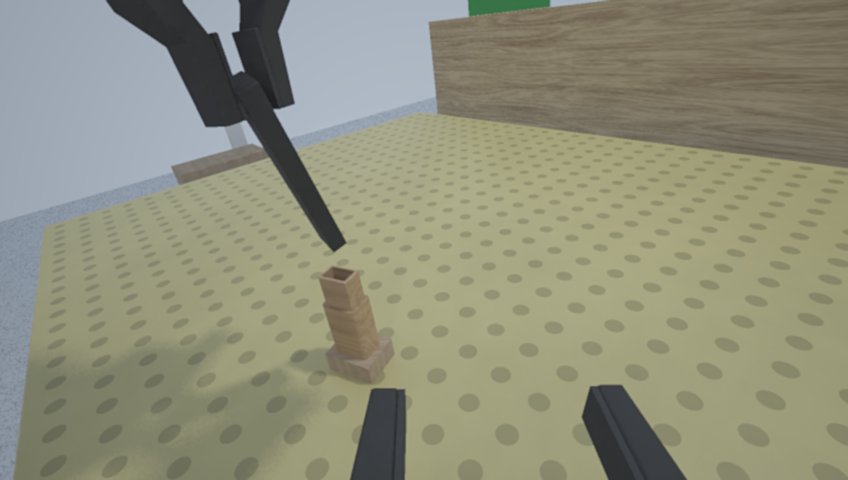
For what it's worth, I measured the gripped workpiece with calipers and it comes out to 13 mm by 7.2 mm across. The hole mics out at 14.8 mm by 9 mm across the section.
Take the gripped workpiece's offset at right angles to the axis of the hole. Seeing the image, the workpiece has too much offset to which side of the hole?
The right
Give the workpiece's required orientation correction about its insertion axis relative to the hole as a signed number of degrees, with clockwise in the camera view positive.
-26°
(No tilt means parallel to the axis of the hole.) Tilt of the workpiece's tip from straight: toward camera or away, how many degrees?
Away, 19°
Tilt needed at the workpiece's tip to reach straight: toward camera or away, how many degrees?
Toward, 19°
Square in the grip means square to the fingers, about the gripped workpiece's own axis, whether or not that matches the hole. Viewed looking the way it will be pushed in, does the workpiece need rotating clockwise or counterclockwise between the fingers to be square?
counterclockwise
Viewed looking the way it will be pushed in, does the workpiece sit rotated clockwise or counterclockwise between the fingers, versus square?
clockwise
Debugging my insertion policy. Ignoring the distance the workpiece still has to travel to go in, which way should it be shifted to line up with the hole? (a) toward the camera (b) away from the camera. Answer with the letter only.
b
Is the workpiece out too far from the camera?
No
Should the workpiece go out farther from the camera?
Yes
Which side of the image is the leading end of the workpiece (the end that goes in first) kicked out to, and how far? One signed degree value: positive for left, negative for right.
-11°
